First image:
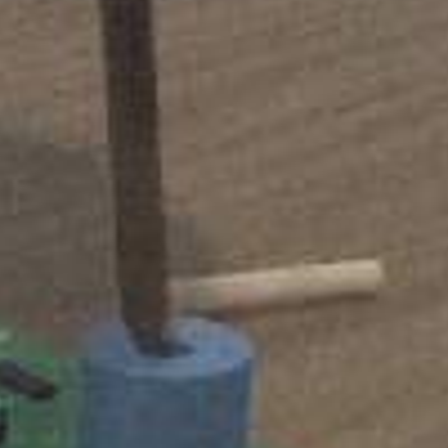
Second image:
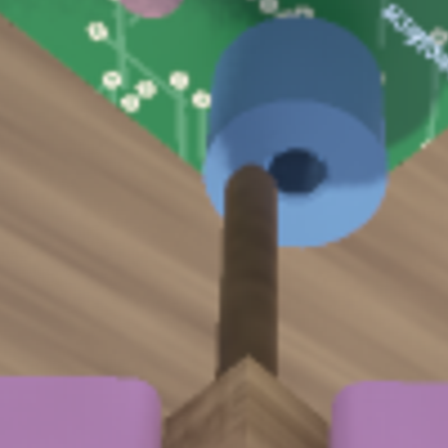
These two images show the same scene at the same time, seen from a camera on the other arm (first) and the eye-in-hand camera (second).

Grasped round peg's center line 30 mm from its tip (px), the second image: (247, 380)
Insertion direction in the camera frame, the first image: [0.00, 0.88, 0.48]
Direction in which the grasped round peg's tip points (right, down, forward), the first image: [0.11, 0.89, 0.43]
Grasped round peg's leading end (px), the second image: (251, 174)

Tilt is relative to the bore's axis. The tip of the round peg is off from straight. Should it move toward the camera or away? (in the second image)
toward

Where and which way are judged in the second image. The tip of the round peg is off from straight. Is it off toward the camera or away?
away
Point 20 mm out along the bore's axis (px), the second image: (294, 323)
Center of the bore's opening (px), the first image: (165, 345)
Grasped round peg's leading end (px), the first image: (147, 343)
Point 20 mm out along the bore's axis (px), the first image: (176, 139)
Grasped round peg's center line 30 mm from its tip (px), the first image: (126, 18)
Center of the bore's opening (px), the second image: (295, 176)

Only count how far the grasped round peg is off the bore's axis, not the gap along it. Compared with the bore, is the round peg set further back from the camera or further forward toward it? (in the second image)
Further forward

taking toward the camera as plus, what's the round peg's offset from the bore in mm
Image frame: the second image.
+1.3 mm
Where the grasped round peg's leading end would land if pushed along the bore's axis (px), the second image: (251, 163)
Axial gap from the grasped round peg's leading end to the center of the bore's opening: 1.6 mm
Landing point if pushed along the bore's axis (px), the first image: (146, 359)
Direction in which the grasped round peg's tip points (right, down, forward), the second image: [-0.04, -0.50, 0.86]

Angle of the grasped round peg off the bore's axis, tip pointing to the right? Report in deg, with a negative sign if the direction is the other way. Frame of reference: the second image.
-1

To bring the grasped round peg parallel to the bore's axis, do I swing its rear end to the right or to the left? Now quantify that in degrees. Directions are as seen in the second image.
Left, 1 degree
